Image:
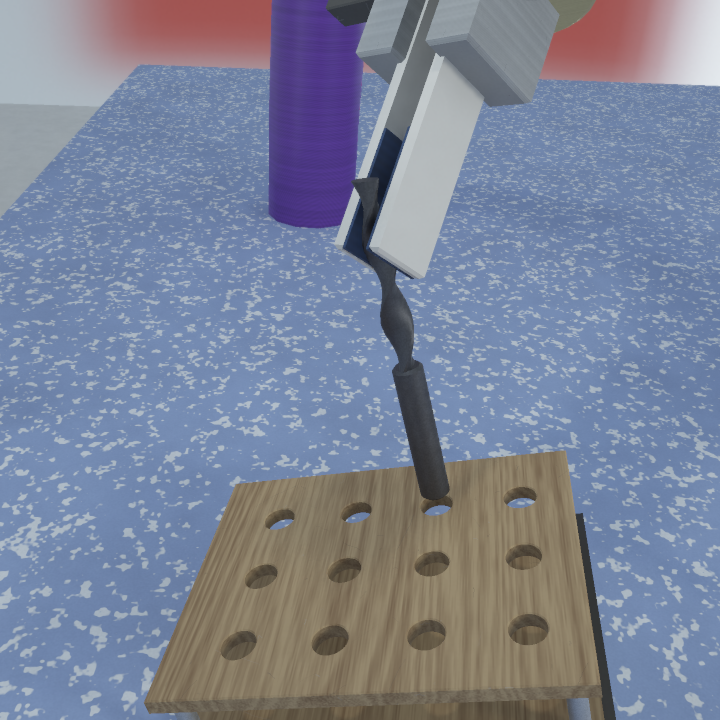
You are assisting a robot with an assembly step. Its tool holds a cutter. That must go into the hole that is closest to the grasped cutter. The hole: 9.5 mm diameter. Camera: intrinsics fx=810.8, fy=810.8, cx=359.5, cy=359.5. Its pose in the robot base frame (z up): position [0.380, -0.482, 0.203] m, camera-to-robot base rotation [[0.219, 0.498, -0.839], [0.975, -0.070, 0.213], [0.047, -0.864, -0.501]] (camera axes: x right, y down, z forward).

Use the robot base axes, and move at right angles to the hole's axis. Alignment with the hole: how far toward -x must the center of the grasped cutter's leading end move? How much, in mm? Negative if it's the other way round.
1
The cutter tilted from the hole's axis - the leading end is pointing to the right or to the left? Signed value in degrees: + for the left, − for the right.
0
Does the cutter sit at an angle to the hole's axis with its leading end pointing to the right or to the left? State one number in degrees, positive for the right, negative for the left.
0
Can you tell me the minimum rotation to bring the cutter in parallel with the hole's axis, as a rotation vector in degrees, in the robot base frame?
[0, 3, 1]
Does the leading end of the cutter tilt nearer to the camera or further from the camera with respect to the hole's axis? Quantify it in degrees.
3 deg nearer
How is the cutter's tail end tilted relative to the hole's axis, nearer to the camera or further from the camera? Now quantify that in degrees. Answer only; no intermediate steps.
3 deg further
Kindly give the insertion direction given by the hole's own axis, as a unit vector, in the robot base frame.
[0.09, 0.25, -0.96]
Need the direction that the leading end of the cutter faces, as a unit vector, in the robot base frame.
[0.15, 0.24, -0.96]
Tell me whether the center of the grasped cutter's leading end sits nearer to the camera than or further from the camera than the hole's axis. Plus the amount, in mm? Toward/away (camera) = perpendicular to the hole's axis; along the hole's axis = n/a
1 mm nearer
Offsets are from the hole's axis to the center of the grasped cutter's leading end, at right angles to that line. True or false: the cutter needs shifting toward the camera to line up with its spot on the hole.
False
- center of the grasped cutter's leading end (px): (435, 493)
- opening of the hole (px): (436, 504)
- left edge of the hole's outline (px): (420, 507)
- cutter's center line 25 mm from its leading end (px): (419, 420)
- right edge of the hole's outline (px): (451, 500)
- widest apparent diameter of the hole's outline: 32 px
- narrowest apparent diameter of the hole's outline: 20 px
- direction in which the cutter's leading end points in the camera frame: [0.22, 0.89, 0.41]
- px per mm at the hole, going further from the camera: 2.1
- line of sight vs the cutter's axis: 56 deg
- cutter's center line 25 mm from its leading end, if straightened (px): (419, 422)
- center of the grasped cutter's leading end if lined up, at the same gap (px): (433, 492)
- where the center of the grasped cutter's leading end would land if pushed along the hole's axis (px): (438, 505)
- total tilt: 3 deg
